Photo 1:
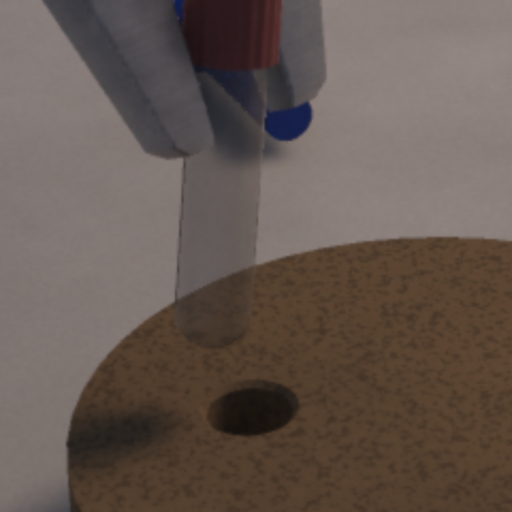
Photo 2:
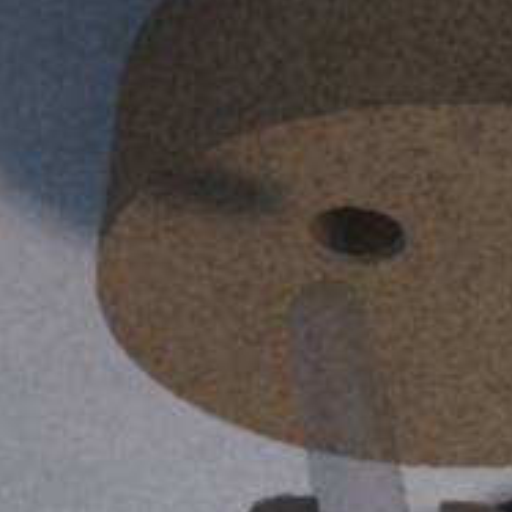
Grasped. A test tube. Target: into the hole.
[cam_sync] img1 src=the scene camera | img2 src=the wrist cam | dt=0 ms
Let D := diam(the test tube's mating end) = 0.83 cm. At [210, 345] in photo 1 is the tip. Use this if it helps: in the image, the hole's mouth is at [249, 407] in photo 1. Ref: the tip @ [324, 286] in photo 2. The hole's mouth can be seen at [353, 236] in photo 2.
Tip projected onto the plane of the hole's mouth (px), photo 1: [213, 406]

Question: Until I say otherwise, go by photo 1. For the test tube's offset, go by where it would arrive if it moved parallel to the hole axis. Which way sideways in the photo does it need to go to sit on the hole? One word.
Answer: right

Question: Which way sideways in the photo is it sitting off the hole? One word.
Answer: left
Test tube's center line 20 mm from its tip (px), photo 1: [222, 169]

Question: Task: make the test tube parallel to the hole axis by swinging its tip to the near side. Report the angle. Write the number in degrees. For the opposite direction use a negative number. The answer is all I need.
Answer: -9

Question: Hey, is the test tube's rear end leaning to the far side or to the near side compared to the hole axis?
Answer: Far side
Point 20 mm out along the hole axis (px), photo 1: [242, 247]
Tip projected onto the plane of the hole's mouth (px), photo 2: [328, 218]
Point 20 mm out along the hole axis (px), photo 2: [344, 413]
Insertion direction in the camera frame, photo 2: [0.00, -0.91, 0.41]
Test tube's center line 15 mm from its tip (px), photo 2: [346, 420]

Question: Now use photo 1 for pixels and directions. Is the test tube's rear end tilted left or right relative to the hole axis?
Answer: Right

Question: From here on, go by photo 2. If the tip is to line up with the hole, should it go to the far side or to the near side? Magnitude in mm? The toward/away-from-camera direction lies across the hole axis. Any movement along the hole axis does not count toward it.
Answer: 3.0 mm to the far side

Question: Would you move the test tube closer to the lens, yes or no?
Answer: No
